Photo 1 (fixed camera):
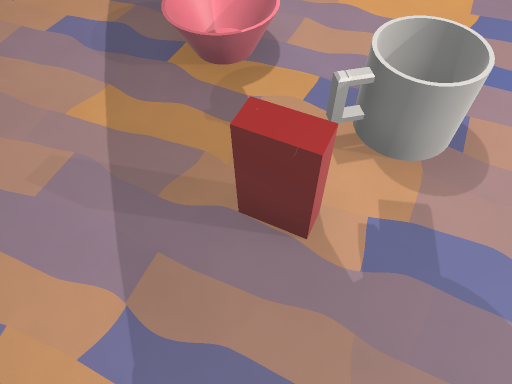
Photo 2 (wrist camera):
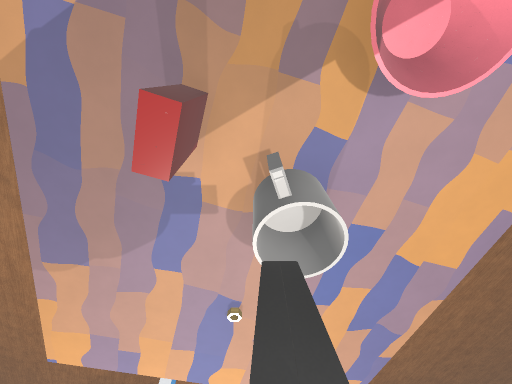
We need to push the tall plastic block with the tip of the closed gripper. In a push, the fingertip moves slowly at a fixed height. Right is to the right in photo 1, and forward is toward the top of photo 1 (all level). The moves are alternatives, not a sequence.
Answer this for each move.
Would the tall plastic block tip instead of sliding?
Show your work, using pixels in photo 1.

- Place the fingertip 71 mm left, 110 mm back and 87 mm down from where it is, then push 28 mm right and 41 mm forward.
Center of mass: [281, 174]
Path: [233, 189] to [284, 130]
The push is 86 mm up, and the edge of the base is 13 mm past the center of mass.
Tipping takes table friction over about 0.2, and most tables have more.
Answer: Yes.

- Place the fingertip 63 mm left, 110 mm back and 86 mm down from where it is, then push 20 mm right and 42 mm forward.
Center of mass: [281, 174]
Path: [248, 188] to [284, 128]
The push is 87 mm up, and the edge of the base is 13 mm past the center of mass.
Tipping takes table friction over about 0.1, and most tables have more.
Answer: Yes.
